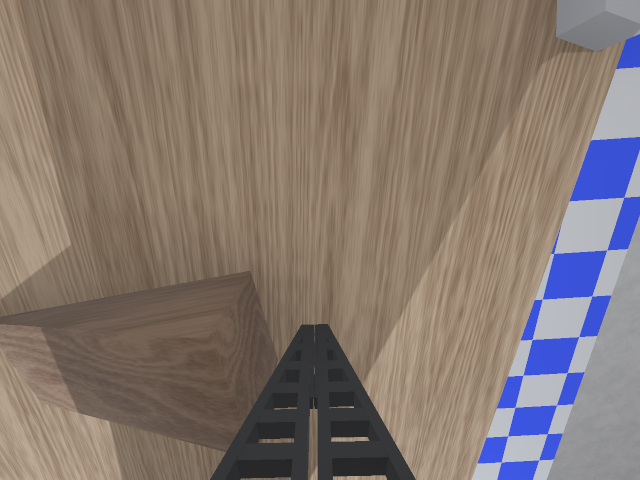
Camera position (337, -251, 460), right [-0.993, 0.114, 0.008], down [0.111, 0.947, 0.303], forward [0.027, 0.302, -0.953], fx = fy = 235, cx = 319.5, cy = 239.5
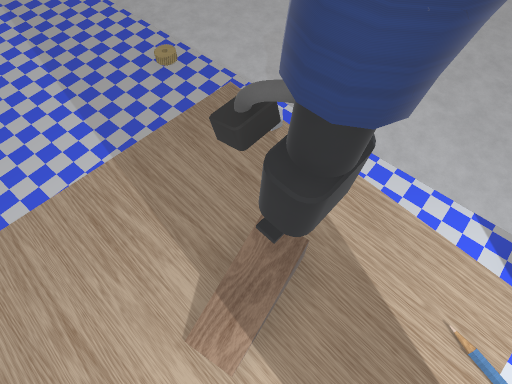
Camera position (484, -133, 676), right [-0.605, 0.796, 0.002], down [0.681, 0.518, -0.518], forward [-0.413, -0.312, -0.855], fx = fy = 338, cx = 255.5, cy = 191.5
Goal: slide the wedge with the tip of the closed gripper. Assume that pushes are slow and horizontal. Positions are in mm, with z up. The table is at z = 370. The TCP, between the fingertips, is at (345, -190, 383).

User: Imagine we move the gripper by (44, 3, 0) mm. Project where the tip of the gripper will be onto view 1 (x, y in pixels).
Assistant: (205, 347)

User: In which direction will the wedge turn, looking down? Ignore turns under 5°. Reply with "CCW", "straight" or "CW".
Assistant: straight

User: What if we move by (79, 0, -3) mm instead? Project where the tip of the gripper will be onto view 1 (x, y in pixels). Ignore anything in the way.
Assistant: (124, 344)

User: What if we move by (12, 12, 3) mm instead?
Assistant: (288, 361)
